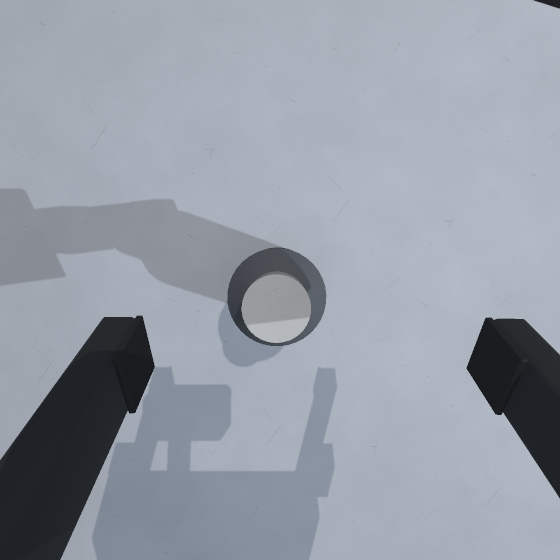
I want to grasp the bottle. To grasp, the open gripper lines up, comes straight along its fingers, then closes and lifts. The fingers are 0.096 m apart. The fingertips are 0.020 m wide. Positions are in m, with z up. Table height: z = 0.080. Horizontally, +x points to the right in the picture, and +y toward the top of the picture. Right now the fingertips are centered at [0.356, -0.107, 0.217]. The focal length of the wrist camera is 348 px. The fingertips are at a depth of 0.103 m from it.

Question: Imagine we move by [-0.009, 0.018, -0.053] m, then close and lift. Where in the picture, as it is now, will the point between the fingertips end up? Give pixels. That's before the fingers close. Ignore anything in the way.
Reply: [280, 269]

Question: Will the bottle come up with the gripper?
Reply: Yes.

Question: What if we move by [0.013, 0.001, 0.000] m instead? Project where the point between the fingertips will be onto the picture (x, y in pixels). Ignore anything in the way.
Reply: [356, 339]

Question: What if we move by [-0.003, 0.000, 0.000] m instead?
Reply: [302, 342]

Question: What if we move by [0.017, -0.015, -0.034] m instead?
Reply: [347, 356]

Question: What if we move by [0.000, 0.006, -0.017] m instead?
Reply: [307, 311]

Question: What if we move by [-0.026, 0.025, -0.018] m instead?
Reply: [231, 256]

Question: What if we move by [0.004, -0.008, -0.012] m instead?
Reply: [320, 355]

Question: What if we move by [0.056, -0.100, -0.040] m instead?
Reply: [429, 541]
